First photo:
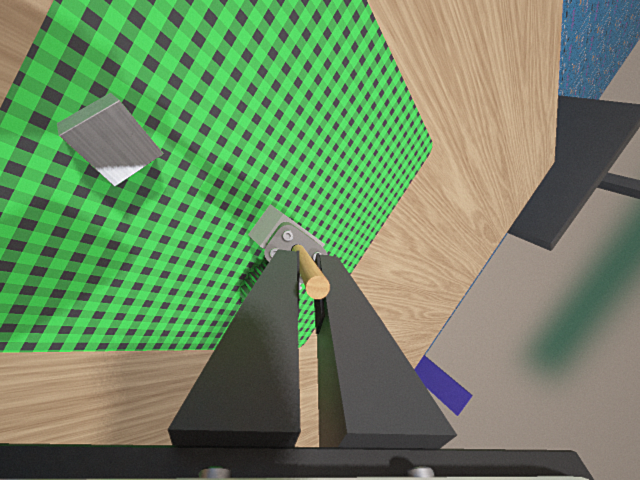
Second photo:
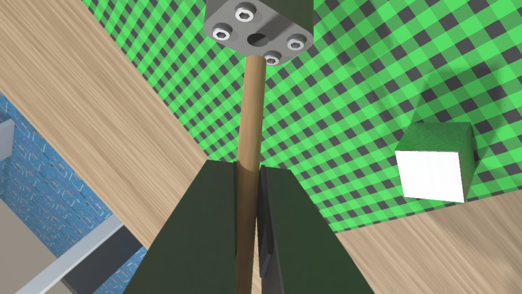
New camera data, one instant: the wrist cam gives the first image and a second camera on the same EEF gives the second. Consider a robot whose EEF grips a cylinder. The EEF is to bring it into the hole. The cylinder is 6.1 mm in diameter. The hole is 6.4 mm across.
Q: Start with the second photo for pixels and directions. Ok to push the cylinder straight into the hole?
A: Not yet. Move the cylinder 0.8 mm closer to the camera. Then guide it straight in.
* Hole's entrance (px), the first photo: (297, 250)
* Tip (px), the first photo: (298, 250)
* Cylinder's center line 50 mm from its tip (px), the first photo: (311, 274)
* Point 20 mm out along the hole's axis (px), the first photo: (299, 257)
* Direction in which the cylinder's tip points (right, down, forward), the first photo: [-0.14, -0.11, 0.98]
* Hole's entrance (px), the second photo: (257, 40)
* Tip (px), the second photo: (256, 61)
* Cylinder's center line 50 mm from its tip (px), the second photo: (242, 236)
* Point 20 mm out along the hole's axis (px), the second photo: (254, 100)
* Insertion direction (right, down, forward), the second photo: [0.05, -0.93, 0.37]
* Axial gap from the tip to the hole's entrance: 6.7 mm
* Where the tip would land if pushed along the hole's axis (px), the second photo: (257, 41)
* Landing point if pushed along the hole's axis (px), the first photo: (297, 249)
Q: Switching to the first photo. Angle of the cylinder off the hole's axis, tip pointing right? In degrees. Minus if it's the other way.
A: -1
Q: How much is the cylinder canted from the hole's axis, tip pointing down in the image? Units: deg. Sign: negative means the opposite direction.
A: 0
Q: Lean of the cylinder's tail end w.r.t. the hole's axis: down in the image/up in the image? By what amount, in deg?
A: 0°
